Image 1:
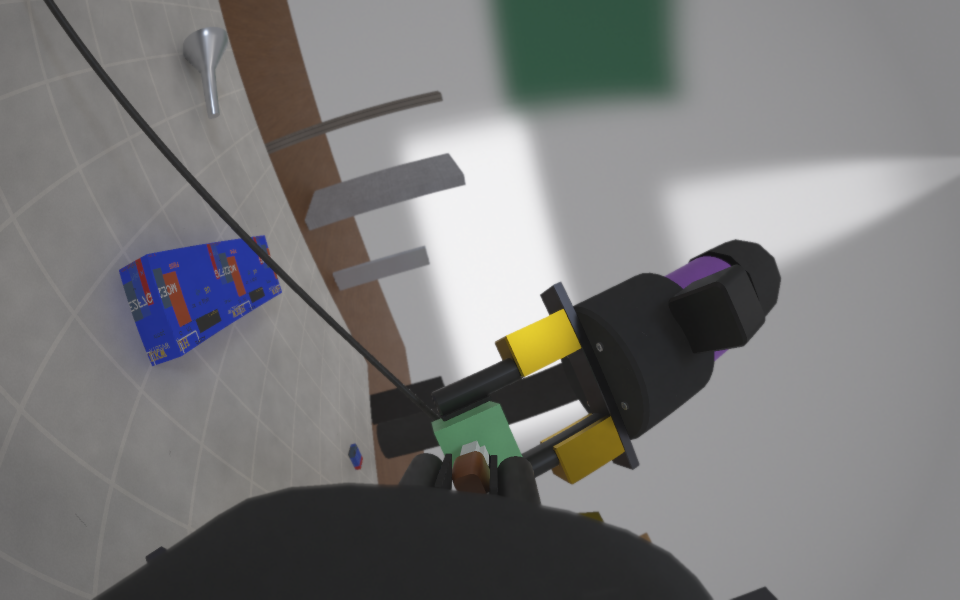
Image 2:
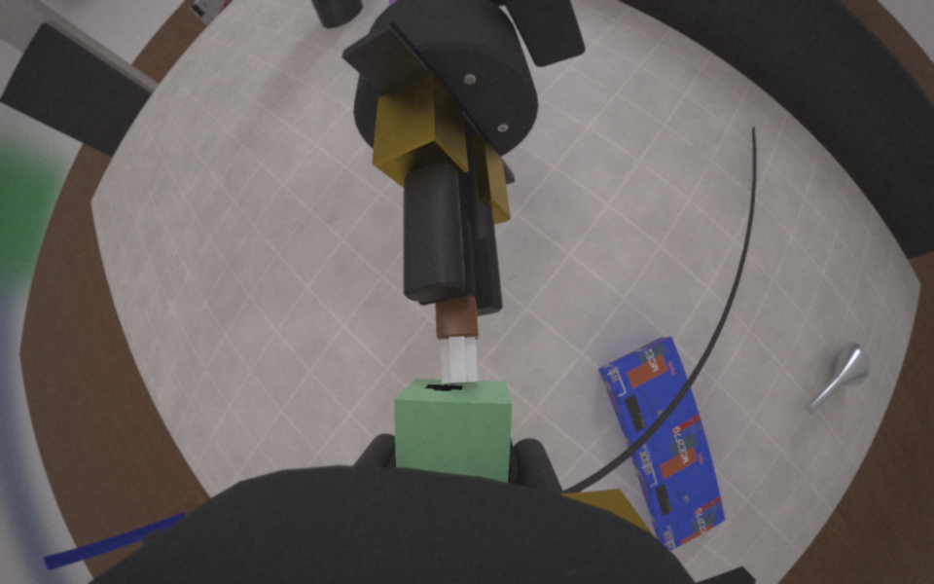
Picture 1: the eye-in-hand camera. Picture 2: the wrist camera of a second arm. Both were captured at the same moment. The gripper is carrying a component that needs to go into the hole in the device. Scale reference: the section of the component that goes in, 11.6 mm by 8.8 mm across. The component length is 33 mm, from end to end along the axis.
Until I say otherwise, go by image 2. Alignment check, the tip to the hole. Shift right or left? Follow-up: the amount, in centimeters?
left, 0.5 cm

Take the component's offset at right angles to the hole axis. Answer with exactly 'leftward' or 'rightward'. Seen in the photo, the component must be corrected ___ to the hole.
leftward

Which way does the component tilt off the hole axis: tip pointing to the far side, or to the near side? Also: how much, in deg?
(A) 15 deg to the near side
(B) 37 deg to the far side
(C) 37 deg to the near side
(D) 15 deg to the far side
A

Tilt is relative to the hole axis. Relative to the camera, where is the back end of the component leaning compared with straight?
Away from the camera

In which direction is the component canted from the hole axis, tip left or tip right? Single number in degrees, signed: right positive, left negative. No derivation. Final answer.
+4

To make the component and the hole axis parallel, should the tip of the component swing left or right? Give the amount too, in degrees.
left, 4 deg
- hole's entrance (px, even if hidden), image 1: (479, 464)
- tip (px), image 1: (474, 454)
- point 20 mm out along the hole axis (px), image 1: (488, 475)
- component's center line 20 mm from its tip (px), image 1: (472, 473)
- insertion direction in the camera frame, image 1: [-0.12, 0.21, 0.97]
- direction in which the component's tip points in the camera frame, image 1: [0.07, 0.03, 1.00]
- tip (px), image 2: (460, 383)
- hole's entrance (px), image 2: (444, 387)
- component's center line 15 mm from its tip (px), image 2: (458, 339)
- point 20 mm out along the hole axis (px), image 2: (444, 327)
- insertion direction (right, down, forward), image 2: [-0.01, 1.00, -0.03]
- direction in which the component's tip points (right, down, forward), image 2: [0.06, 0.96, -0.28]
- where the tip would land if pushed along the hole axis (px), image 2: (460, 387)
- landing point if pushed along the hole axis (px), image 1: (474, 453)

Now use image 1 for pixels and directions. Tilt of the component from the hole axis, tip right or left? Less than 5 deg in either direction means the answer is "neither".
right
